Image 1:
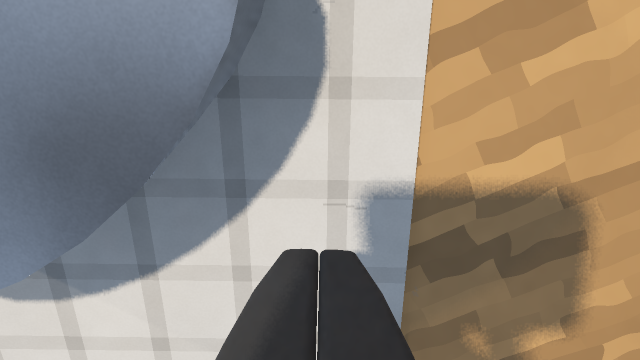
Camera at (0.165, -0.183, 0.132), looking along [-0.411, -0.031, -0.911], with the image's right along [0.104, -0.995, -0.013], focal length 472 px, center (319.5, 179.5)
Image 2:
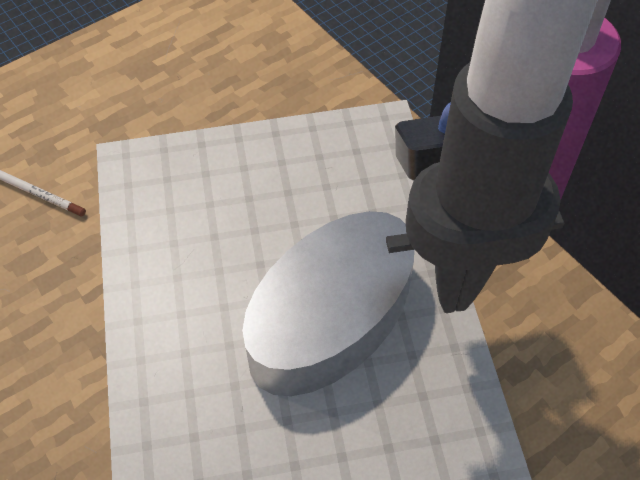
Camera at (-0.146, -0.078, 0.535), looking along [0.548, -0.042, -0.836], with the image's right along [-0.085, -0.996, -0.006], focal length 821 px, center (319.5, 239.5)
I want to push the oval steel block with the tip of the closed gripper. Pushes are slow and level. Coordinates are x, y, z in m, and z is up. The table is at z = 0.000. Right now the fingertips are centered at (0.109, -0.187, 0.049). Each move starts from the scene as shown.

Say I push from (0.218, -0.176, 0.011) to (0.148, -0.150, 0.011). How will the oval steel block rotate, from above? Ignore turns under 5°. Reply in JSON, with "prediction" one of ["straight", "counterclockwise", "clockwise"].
{"prediction": "clockwise"}

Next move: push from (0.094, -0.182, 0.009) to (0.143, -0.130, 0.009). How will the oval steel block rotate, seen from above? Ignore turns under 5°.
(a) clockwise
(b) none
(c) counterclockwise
c

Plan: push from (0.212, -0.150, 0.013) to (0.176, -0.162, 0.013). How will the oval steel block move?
It slides, and turns clockwise by about 15° (seen from above).
